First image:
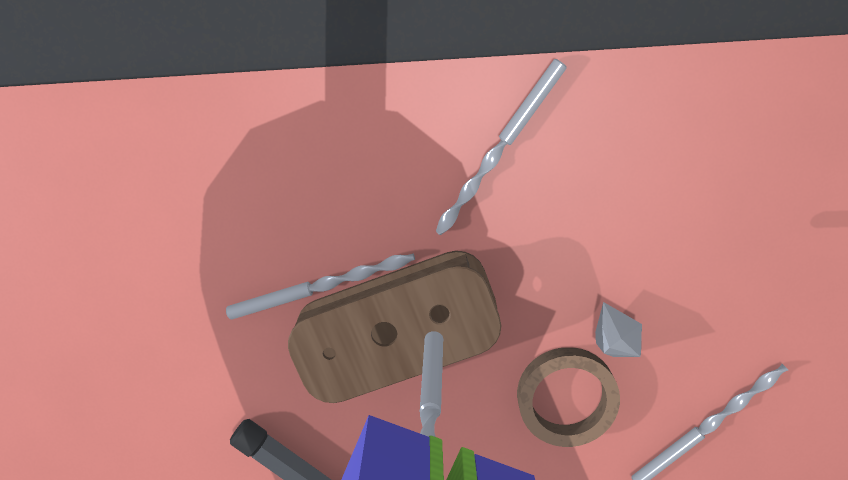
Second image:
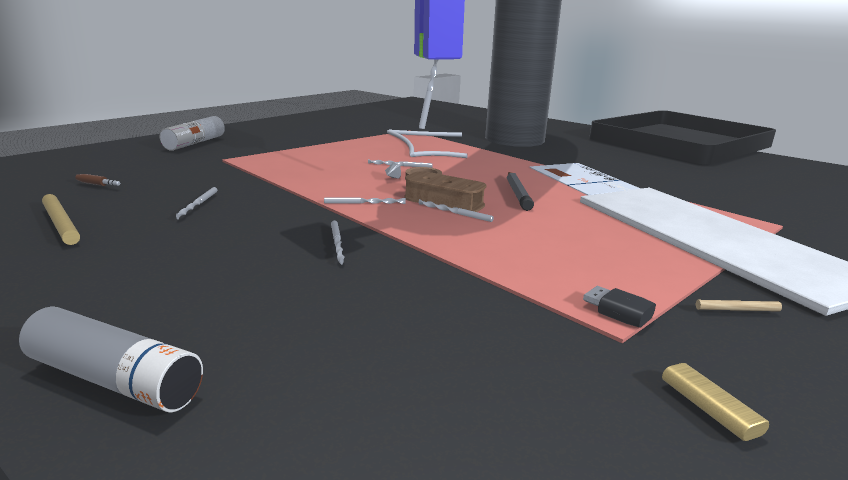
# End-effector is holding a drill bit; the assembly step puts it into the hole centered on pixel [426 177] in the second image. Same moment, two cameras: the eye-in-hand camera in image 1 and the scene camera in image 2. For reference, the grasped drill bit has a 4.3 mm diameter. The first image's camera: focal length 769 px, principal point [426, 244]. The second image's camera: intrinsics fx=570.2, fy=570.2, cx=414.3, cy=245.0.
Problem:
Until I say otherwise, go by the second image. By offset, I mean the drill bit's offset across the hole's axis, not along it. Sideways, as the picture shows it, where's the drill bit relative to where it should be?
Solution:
Too far left

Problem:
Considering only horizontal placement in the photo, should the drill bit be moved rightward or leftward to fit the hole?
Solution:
It should be moved rightward.

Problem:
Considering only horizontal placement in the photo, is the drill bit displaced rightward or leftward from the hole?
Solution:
It's displaced leftward.

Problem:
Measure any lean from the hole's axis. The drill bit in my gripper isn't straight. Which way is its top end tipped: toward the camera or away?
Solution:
Away from the camera.

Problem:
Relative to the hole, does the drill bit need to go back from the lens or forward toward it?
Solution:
Back from the lens, 6.9 mm.

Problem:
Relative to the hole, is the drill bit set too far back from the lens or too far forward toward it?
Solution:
Too far forward toward the lens, 6.9 mm.

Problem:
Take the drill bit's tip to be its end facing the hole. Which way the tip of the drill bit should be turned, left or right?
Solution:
It should be turned to the right.

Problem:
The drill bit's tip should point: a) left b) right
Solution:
b
